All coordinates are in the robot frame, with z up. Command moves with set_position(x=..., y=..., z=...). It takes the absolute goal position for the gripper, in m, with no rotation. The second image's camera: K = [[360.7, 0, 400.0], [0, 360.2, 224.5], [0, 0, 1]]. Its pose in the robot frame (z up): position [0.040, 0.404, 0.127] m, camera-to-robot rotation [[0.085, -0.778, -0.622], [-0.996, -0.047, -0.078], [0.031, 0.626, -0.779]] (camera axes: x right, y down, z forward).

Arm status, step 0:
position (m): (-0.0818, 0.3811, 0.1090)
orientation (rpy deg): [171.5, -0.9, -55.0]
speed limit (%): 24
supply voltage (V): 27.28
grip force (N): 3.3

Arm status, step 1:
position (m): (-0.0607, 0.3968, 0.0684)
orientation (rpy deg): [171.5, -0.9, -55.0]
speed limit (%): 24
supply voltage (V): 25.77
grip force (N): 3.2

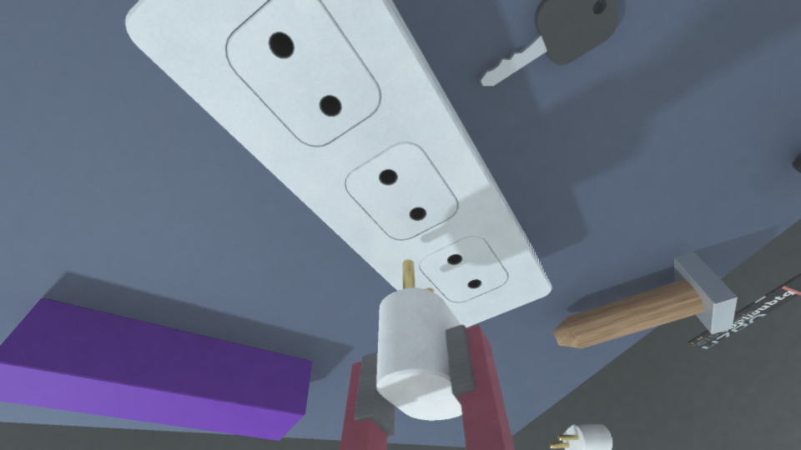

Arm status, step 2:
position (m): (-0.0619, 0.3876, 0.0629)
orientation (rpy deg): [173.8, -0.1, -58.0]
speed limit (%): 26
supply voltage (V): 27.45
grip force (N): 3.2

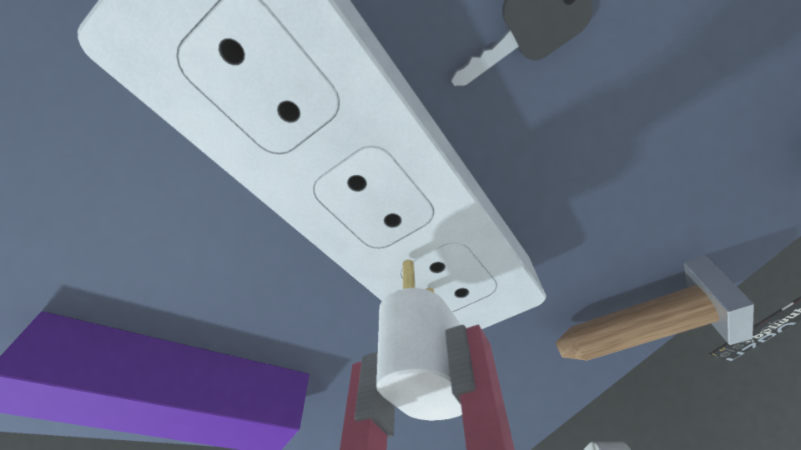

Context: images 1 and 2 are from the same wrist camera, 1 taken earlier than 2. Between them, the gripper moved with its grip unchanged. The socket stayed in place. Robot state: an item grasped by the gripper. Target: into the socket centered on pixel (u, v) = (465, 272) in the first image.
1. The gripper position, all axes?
(-0.0619, 0.3876, 0.0629)

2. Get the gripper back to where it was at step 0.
set_position(x=-0.0818, y=0.3811, z=0.1090)

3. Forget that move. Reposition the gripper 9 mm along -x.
set_position(x=-0.0709, y=0.3876, z=0.0629)
